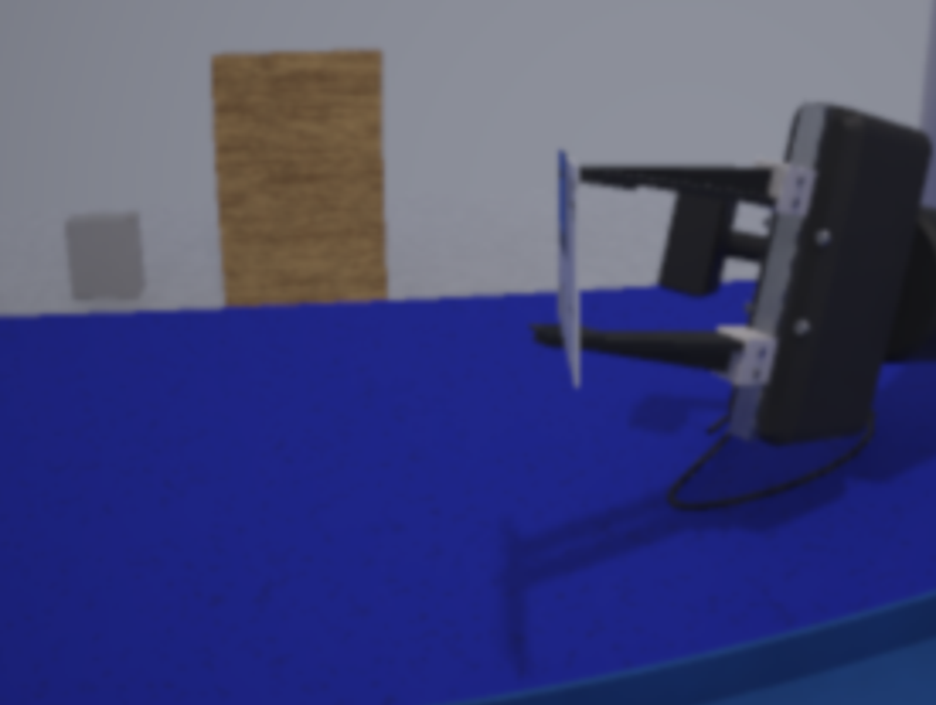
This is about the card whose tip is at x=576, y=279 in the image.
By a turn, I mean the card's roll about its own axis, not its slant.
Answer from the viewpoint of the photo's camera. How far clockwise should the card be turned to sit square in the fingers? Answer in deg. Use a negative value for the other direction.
11
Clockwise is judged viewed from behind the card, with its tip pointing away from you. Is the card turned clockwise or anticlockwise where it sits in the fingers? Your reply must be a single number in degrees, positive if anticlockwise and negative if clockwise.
-11
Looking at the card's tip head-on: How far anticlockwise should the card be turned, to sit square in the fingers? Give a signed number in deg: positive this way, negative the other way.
-11
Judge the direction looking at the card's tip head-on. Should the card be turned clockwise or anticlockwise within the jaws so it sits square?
Clockwise
